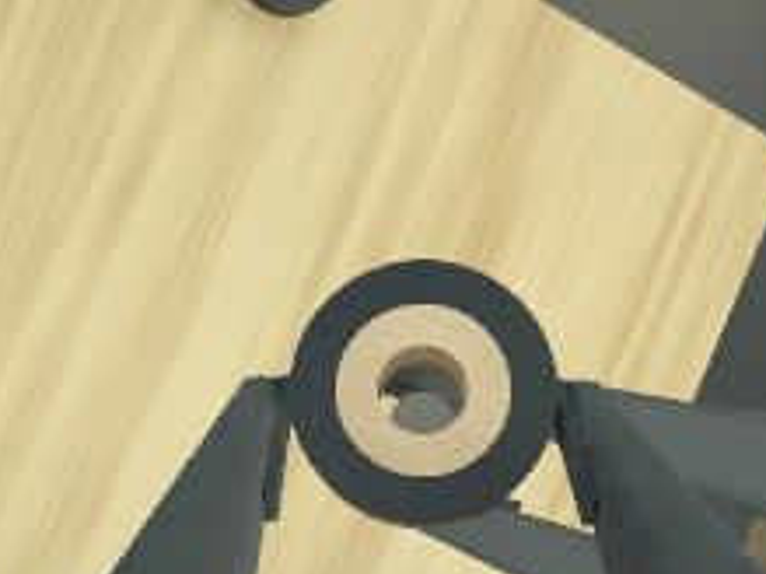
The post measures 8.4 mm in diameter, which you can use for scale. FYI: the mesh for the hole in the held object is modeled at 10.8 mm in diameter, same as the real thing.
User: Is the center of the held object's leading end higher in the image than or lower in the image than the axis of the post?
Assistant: Higher
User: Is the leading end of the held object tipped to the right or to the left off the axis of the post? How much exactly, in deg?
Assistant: 2° right
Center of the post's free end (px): (422, 423)
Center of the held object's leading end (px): (422, 403)
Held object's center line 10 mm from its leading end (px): (422, 390)
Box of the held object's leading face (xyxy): [298, 282, 548, 529]
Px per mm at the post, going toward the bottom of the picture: 7.7
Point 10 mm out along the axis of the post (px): (426, 411)
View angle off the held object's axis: 9°
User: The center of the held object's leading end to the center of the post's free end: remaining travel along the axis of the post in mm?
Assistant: Can't tell exactly from nearly end-on: probably 0 to 7 mm. A side view would settle it.
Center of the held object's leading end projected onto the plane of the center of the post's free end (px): (422, 404)
